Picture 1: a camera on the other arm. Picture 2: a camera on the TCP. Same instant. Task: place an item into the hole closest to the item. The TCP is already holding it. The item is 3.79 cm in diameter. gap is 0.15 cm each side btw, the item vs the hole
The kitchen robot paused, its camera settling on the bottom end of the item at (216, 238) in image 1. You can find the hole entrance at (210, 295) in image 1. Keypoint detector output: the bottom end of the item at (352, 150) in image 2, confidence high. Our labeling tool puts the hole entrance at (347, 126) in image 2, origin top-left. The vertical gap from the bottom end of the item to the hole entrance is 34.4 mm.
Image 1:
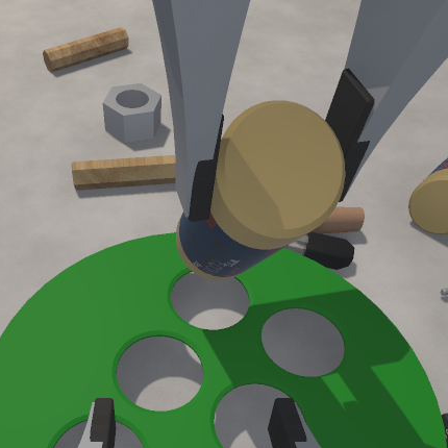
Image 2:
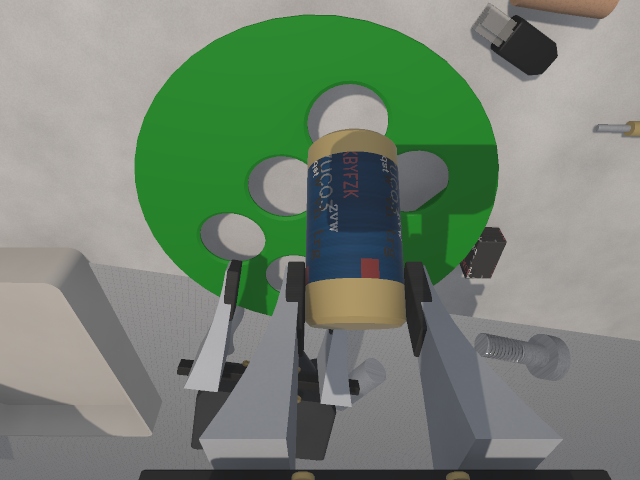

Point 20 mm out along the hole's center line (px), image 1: (215, 268)

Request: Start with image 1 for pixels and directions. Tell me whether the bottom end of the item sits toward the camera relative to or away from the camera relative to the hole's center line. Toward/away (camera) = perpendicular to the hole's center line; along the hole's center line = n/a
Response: Away

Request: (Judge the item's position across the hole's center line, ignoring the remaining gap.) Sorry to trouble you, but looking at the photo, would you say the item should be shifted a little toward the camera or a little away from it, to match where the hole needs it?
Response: toward
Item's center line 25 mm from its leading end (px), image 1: (232, 221)
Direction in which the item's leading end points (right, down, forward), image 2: [0.01, -0.96, 0.29]
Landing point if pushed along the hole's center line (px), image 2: (347, 117)

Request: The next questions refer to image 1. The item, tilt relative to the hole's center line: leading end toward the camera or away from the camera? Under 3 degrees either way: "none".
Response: Away

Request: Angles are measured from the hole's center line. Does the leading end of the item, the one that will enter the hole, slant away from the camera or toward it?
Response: away

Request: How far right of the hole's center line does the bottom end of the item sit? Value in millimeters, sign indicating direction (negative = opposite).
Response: -2

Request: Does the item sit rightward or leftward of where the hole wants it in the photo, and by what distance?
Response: Leftward, 2 mm

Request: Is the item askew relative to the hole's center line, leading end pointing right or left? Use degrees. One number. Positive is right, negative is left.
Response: -11.8
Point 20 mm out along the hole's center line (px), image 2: (350, 144)
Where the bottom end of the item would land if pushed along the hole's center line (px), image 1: (207, 289)

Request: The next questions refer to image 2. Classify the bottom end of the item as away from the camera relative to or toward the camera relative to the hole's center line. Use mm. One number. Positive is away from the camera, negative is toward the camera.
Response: -5

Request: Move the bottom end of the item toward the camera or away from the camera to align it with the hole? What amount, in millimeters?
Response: Away, 5 mm
